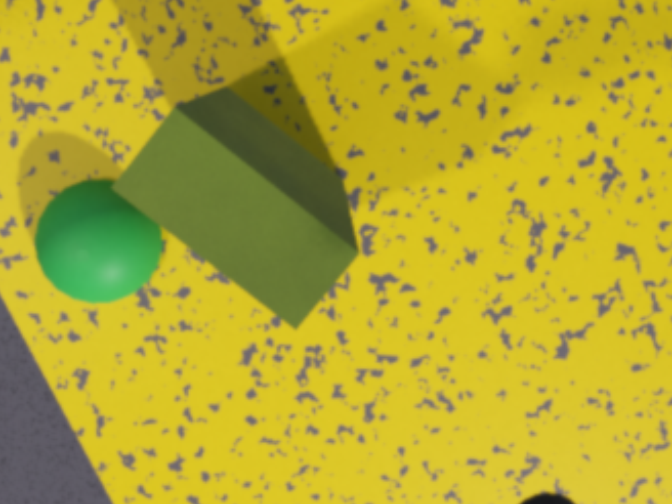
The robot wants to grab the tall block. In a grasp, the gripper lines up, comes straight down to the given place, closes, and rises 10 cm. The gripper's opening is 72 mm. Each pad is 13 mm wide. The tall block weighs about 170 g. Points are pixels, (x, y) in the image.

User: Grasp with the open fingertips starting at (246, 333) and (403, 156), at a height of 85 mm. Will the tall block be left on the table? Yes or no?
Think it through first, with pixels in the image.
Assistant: Way in: clear.
The fingers overlap it by 41 mm from their tips.
Width at the pads: 26 mm
Once gripped, the pads press on it head-on.
Weight: about 170 g
Center of mass: (253, 182), 28 mm horizontally from the middle of where it's gripped
The pads can hold that.
Answer: No
